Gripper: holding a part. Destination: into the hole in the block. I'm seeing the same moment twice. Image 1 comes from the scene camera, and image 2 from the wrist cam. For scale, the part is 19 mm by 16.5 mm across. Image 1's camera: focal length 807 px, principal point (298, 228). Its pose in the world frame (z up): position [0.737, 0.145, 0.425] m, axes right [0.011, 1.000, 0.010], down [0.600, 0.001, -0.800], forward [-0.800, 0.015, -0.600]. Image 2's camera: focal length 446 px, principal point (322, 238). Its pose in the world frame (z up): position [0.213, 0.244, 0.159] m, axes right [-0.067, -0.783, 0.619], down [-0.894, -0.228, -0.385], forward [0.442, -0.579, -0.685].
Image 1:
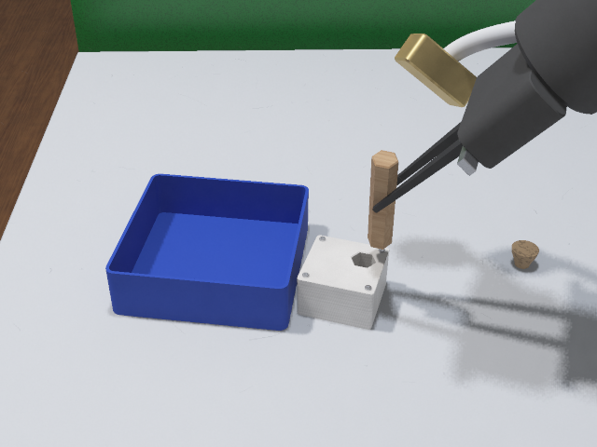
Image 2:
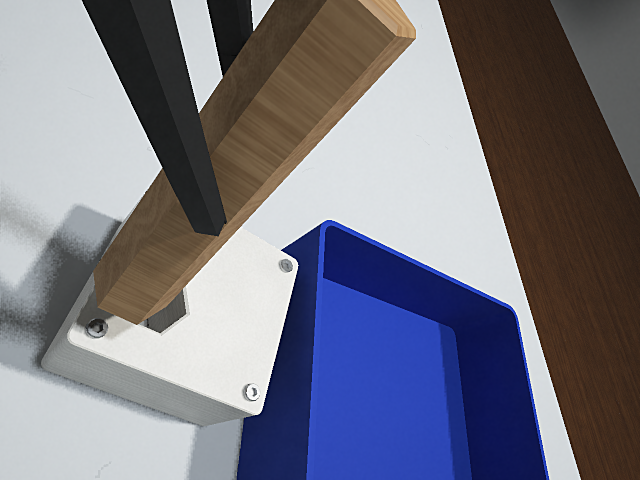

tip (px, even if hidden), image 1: (379, 241)
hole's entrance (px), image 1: (363, 259)
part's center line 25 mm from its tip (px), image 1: (381, 219)
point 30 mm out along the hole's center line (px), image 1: (366, 228)
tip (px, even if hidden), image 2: (129, 291)
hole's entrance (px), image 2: (157, 299)
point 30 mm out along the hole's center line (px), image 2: (202, 262)
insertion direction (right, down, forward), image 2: [-0.62, 0.38, 0.69]
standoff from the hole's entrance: 1.45 cm
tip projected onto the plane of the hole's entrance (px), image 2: (112, 307)
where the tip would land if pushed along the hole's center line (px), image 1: (378, 256)

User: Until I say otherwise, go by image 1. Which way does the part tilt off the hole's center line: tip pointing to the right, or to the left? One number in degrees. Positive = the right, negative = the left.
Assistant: +1

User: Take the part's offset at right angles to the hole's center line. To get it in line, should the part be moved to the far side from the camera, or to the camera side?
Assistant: To the camera side, 5.7 mm.

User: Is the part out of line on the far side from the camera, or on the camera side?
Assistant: On the far side from the camera, 5.7 mm.

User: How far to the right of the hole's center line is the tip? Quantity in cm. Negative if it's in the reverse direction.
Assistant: +1.09

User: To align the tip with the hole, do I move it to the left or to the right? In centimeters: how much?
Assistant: 1.09 cm left

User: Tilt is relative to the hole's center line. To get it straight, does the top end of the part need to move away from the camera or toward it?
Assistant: Away

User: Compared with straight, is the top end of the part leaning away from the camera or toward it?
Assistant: Toward

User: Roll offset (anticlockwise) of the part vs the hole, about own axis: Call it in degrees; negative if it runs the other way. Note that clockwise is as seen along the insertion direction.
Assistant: -1

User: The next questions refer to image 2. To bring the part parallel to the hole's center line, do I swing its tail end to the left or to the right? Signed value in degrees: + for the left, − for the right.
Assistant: +1
